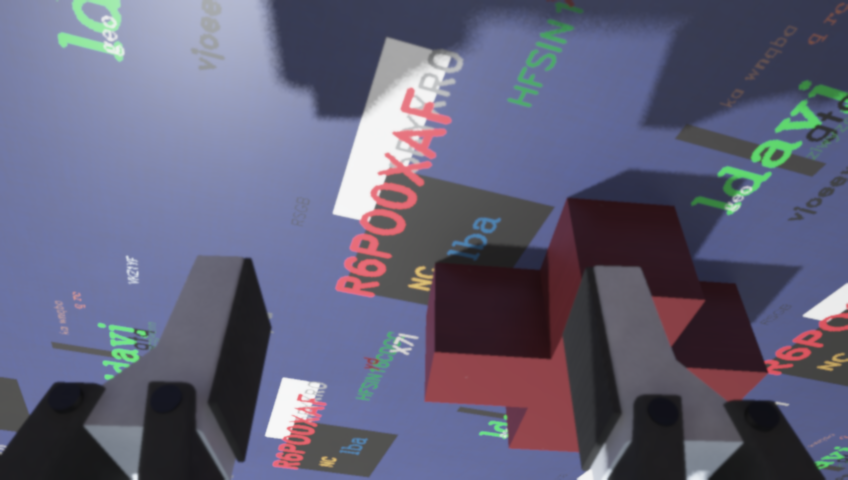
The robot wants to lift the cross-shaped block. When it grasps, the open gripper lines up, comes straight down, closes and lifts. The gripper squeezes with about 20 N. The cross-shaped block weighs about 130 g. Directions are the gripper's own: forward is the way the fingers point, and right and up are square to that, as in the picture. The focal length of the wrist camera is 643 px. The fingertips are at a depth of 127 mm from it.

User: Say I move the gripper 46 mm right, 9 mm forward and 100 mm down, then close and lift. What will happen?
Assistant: The fingers miss it, and close on air.

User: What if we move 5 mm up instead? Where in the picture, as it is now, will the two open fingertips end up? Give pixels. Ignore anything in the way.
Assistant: (259, 278) and (578, 287)

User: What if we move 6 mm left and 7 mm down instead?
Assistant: (241, 312) and (539, 320)
